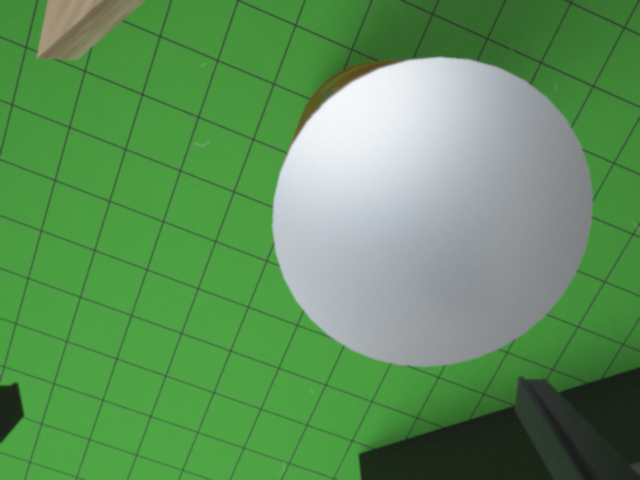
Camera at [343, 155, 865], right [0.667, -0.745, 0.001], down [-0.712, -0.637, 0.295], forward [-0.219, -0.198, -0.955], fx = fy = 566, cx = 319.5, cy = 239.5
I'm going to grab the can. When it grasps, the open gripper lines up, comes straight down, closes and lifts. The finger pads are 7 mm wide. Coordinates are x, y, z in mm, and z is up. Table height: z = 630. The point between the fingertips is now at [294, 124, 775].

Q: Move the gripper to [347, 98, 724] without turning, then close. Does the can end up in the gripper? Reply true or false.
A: false
